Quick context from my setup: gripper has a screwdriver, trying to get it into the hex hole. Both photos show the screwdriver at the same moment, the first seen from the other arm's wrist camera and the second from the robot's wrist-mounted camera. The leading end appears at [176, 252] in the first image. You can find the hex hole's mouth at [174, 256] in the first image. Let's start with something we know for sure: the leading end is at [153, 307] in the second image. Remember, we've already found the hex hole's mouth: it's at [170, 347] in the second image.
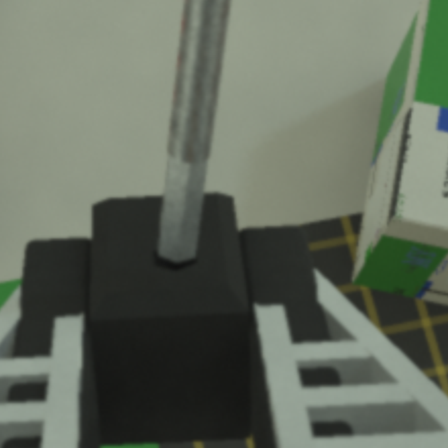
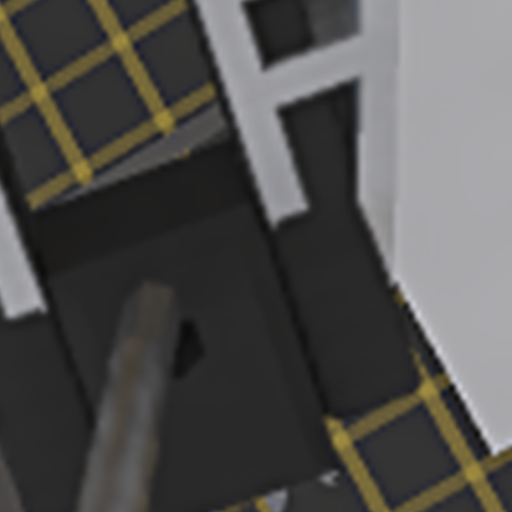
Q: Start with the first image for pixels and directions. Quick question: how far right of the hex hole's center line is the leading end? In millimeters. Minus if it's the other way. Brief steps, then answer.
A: Leading end at [176, 252], hex hole at [174, 256]
Gap along the axis ≈ 3.2 mm
Pushed straight in, it lands at [177, 282]
Its miss has a component of 1.5 px right
Scale that way ≈ 11.46 px/mm
Offset = 1.5 / 11.46 = 0.1 mm
=> 0.1
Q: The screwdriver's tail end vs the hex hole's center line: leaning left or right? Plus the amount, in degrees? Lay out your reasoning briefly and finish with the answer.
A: Leading end at [176, 252]
20 mm back along its center line: [202, 40]
If it were straight, that would be at [164, 37]
The difference has a component of 37.6 px right
At about 13.0 px/mm, that's 37.6 / 13.0 = 2.9 mm
Its tail end leans asin(2.9 / 20) = 8° that way, so its leading end points left
=> Right, 8°
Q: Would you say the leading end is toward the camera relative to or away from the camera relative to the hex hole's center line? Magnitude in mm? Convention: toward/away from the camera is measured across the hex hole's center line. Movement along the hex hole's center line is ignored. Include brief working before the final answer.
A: The first image: leading end at [176, 252], hex hole at [174, 256]
The second image: leading end at [153, 307], hex hole at [170, 347]
Let g be the gap along the axis, d the offset away from the first image's camera, and s the offset to the right in the first image
s ≈ 0.1 mm
In the first image it looks 0.4 mm out along the axis: 0.83 g + 0.56 d = 0.4
In the second image it looks -2.6 mm out along the axis: 0.33 g + 0.94 d + 0.08 s = -2.6
Solving: g = 3.1 mm, d = -3.9 mm
=> Toward, 3.9 mm
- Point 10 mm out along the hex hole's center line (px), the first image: [169, 159]
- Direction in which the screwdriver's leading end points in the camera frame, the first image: [-0.07, 0.82, 0.57]
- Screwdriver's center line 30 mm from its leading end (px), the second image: [114, 497]
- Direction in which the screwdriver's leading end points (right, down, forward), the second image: [0.14, -0.51, 0.85]
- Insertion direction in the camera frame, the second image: [0.00, -0.49, 0.87]
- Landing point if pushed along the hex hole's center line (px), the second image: [149, 291]
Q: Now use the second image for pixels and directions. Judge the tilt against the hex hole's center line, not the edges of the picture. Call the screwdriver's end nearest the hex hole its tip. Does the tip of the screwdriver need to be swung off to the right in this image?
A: No.
